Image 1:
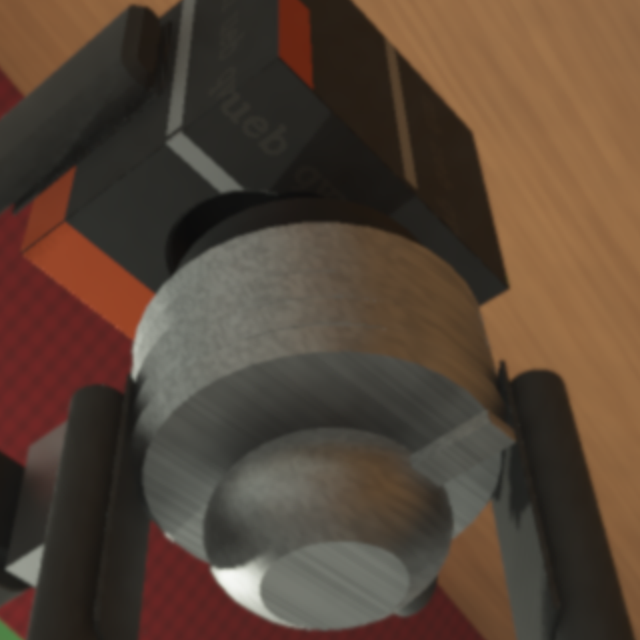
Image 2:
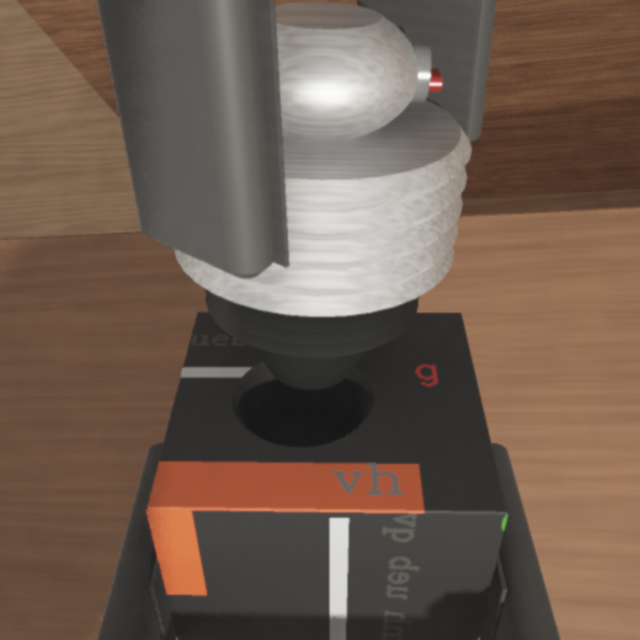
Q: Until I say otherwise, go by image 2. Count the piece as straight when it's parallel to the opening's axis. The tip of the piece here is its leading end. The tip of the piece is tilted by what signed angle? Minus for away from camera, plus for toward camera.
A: +2°
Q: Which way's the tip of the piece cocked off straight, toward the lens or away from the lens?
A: Toward
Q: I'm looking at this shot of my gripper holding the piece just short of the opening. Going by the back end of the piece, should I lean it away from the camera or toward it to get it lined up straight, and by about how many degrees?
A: Toward the camera, 2°
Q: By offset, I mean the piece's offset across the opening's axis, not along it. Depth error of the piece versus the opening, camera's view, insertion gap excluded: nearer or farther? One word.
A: farther
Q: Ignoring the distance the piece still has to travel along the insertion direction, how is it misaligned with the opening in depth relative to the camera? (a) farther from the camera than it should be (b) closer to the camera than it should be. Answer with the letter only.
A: a
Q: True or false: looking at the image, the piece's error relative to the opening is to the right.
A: True
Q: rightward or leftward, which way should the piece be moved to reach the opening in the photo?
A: leftward
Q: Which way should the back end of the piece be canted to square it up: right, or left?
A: It should be canted left.
